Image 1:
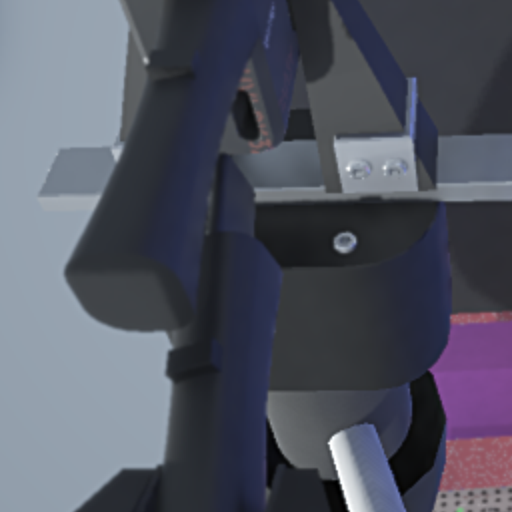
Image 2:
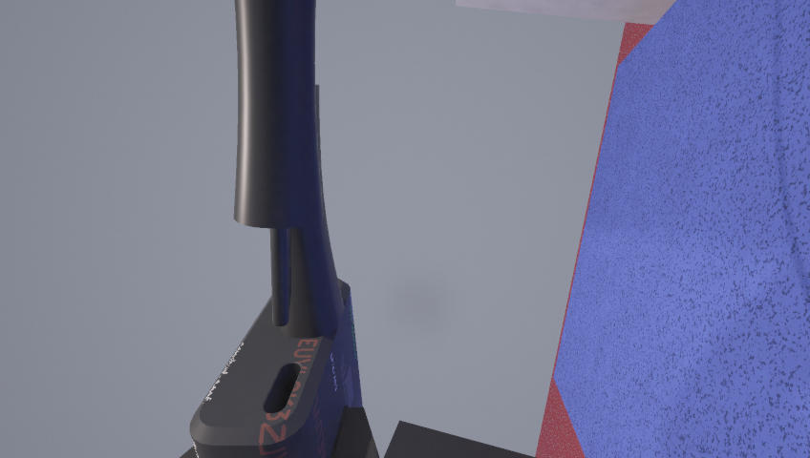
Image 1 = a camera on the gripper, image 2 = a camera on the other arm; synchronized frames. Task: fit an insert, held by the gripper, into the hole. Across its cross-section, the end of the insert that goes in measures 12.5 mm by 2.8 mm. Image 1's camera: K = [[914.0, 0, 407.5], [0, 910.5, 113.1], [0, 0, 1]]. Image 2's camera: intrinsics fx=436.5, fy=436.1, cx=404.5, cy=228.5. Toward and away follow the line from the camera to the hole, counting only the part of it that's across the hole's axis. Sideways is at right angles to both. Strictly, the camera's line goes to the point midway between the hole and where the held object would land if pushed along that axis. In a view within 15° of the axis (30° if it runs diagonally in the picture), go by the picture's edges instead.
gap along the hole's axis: 16.3 mm
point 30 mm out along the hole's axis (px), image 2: [257, 247]
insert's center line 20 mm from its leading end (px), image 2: [280, 208]
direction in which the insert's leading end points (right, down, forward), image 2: [-0.08, 0.93, 0.35]
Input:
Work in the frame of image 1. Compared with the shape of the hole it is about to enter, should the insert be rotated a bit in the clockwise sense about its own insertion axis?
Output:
Yes
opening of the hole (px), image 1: [244, 116]
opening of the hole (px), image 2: [283, 385]
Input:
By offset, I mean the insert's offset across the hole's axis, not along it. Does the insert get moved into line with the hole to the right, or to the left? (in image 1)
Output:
left
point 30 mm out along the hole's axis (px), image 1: [214, 248]
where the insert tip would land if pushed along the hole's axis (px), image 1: [250, 107]
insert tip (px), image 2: [282, 308]
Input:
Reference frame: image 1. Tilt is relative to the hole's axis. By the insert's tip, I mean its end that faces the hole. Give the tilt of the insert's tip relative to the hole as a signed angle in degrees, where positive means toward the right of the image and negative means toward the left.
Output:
-6°
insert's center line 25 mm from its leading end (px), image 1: [226, 296]
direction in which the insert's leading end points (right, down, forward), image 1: [-0.09, -0.69, 0.72]
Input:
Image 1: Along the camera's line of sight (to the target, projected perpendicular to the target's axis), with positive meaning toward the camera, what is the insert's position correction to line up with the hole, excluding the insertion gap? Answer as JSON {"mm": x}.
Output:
{"mm": -2.7}
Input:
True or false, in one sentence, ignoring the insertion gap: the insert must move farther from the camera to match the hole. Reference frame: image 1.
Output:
True, it must move farther from the camera.
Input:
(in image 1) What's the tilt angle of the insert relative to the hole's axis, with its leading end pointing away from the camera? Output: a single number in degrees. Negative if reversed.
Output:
4
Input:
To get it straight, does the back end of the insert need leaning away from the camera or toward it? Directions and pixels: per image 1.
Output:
Away from the camera
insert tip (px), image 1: [235, 174]
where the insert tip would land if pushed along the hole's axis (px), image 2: [294, 377]
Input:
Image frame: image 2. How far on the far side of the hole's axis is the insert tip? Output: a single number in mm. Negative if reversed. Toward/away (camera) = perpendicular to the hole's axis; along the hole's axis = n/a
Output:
1.4
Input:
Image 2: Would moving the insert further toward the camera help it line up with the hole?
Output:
Yes
